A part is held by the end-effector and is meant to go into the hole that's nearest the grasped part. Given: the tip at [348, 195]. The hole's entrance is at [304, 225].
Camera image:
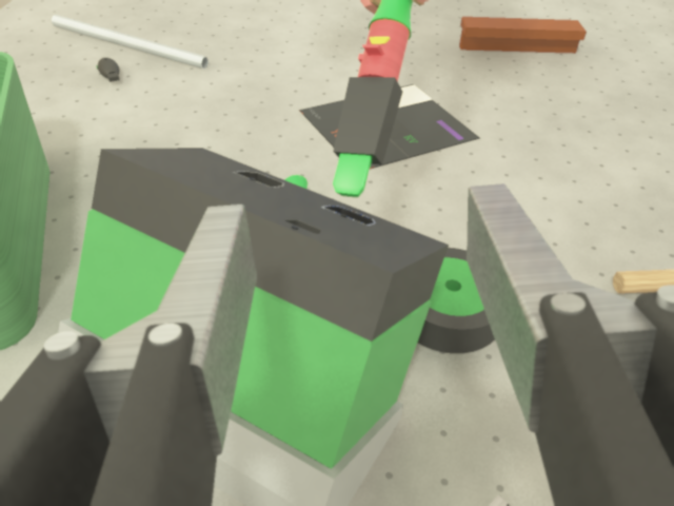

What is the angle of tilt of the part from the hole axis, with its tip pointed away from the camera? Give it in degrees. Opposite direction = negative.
-30

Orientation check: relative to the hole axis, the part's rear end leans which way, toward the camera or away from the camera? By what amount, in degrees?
away, 30 degrees

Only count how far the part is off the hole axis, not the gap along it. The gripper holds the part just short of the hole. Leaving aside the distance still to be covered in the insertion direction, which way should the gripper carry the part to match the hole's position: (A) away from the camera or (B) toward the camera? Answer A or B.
B

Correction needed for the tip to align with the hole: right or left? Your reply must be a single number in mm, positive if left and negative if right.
10

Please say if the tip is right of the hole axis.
yes

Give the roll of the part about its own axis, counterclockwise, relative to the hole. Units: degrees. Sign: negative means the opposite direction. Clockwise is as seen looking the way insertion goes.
-4

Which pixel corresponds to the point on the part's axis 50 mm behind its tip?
[386, 45]

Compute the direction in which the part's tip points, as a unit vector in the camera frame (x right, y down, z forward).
[-0.23, 0.95, -0.23]

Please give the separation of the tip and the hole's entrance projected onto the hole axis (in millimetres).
12 mm

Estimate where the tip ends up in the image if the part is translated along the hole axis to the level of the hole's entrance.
[337, 232]
